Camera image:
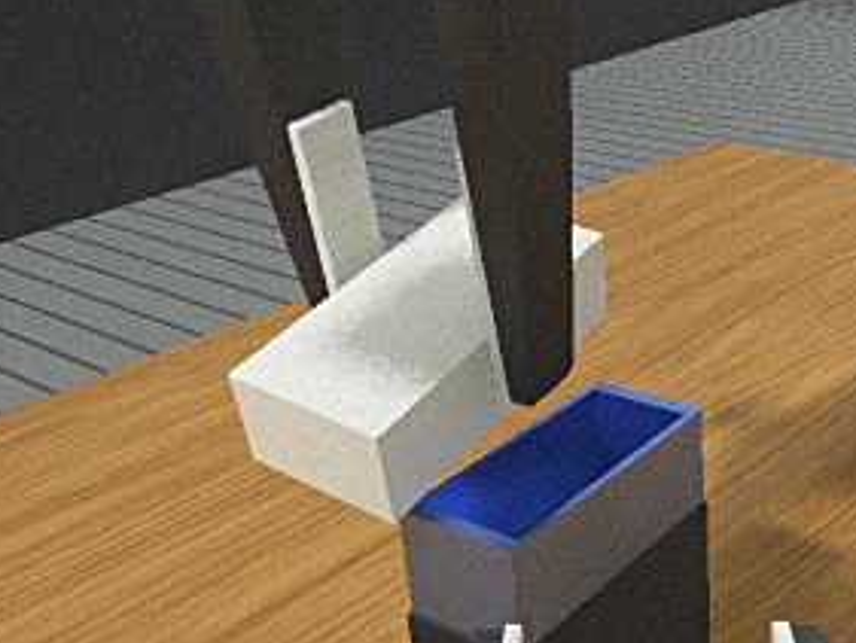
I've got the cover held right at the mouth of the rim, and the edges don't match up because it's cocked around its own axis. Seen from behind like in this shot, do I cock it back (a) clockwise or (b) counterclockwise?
a

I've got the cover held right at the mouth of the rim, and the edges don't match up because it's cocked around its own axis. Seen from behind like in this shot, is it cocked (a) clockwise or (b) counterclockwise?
b

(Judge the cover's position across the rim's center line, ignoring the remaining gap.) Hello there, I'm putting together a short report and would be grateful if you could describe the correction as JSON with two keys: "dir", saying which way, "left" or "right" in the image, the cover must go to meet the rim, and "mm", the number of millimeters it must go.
{"dir": "right", "mm": 17.4}

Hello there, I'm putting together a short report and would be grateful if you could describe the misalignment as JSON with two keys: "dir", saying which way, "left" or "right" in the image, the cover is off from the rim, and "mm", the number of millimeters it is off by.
{"dir": "left", "mm": 17.4}

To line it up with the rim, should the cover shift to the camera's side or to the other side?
the camera's side

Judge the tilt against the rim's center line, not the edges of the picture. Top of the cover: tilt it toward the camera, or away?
Away
